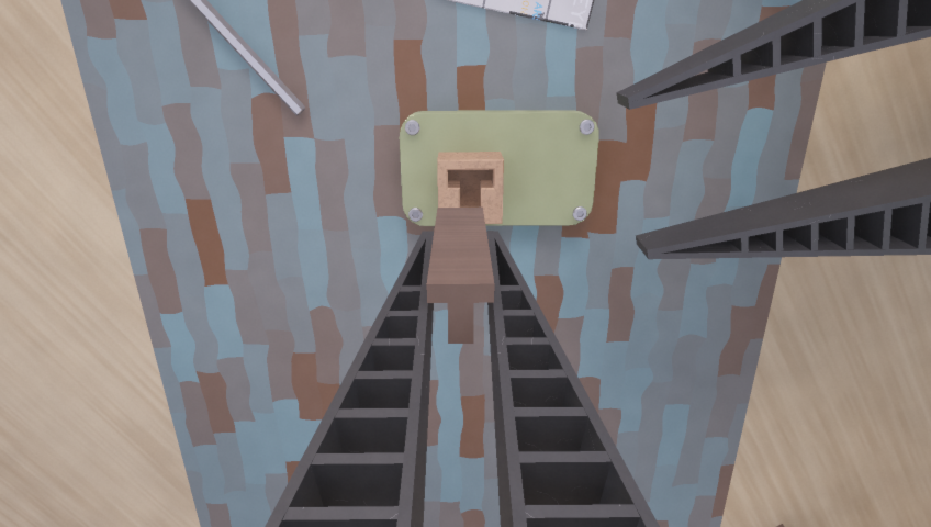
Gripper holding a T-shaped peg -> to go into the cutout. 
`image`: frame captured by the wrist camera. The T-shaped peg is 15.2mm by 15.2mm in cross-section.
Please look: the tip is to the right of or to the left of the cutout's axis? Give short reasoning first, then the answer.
Tip at [460, 229], cutout at [470, 192]
Gap along the axis ≈ 26.9 mm
Pushed straight in, it lands at [459, 207]
Its miss has a component of 10.7 px left
Scale that way ≈ 2.61 px/mm
Offset = 10.7 / 2.61 = 4.1 mm
So: Left
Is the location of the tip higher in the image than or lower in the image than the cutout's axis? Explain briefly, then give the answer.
Tip at [460, 229], cutout at [470, 192]
Gap along the axis ≈ 26.9 mm
Pushed straight in, it lands at [459, 207]
Its miss has a component of 15.0 px toward the bottom of the picture
Scale that way ≈ 2.55 px/mm
Offset = 15.0 / 2.55 = 5.9 mm
So: Lower
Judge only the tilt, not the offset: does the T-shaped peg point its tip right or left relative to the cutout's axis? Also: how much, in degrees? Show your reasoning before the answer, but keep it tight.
Tip at [460, 229]
50 mm back along its center line: [460, 288]
If it were straight, that would be at [461, 288]
The difference has a component of 0.8 px left
At about 3.93 px/mm, that's 0.8 / 3.93 = 0.2 mm
Its rear end leans asin(0.2 / 50) = 0° that way
So: 0°
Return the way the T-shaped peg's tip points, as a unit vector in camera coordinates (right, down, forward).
[-0.01, -0.38, 0.92]
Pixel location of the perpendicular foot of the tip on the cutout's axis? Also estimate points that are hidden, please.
[472, 212]
